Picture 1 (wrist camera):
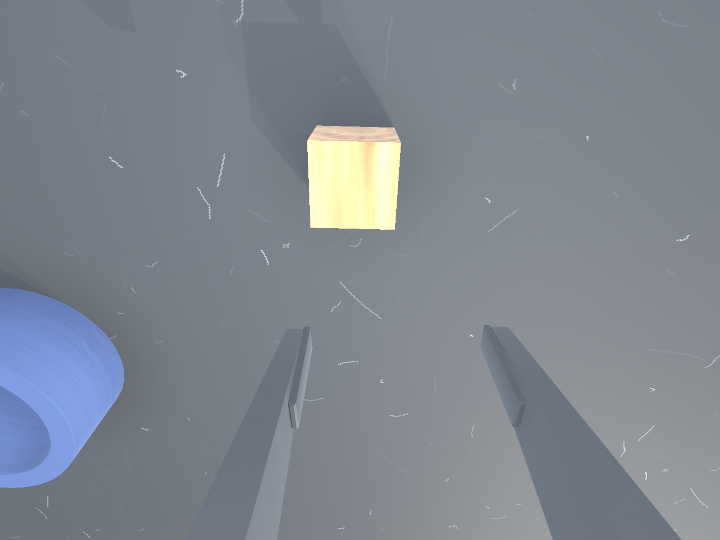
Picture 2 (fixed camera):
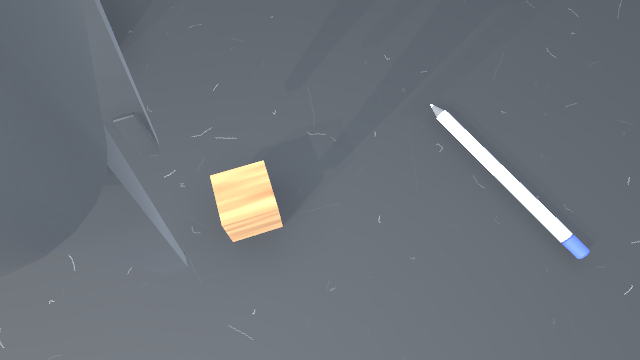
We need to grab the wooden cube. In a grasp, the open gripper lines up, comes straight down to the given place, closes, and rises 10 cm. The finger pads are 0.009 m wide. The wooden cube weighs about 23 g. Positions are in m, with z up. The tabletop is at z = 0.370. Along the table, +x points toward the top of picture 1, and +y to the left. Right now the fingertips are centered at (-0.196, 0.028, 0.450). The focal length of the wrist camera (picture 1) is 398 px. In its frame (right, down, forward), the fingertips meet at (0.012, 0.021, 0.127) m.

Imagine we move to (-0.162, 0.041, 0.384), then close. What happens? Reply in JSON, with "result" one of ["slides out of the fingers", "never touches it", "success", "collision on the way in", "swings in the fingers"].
{"result": "success"}

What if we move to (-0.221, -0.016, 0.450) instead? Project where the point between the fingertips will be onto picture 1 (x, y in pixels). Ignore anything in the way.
(519, 394)

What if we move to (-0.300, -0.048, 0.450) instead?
(559, 525)

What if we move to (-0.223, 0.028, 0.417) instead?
(387, 339)
